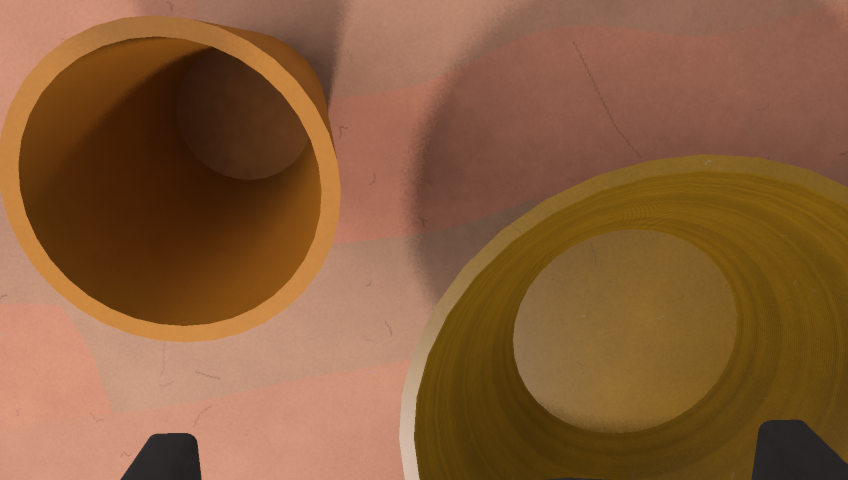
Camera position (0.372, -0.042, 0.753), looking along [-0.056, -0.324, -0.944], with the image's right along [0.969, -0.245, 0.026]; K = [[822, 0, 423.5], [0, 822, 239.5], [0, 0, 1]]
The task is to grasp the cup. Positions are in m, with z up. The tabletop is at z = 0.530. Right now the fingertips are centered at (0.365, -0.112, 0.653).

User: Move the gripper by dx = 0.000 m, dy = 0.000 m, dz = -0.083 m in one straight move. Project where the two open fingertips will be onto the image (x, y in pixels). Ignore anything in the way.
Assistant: (281, 270) and (613, 265)

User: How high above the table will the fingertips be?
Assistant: 0.041 m

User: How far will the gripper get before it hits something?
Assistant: About 0.046 m

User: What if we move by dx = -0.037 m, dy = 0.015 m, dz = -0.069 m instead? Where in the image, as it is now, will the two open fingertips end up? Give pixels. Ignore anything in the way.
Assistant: (91, 272) and (453, 266)

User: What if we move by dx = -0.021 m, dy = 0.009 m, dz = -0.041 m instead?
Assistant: (129, 334) and (548, 326)
